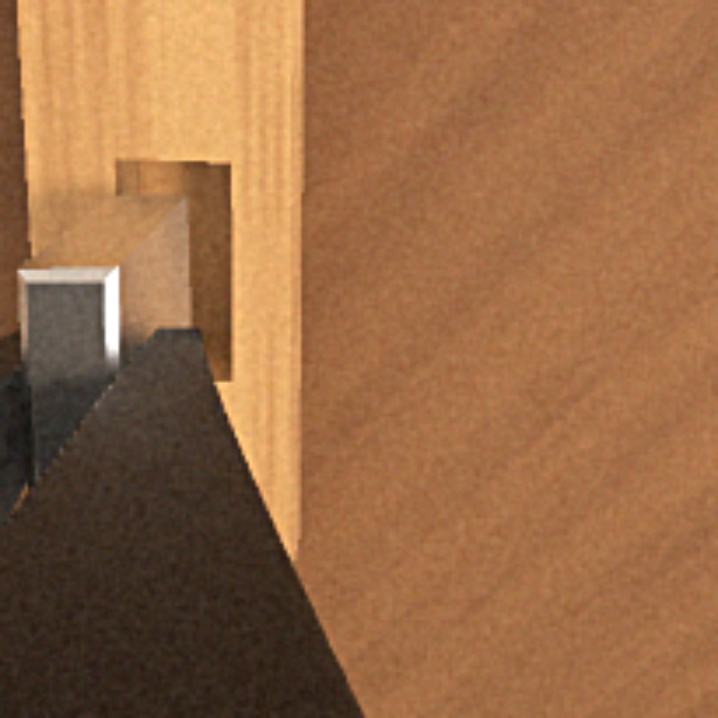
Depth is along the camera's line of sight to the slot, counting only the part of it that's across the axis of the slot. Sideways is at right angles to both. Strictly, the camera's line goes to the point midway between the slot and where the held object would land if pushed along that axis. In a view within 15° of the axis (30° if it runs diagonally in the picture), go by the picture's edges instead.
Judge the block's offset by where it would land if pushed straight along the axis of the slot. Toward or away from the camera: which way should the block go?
Away from the camera
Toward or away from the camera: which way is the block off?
Toward the camera
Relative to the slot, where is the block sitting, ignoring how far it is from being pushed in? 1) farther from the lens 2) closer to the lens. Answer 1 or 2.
2
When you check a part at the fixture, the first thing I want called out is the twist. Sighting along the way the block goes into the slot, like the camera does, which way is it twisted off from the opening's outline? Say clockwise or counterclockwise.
counterclockwise
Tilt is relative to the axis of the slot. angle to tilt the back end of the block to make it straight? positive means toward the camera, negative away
-10.3°
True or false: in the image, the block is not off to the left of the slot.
False
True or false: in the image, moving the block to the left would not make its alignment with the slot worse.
False
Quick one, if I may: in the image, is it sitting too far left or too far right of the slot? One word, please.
left
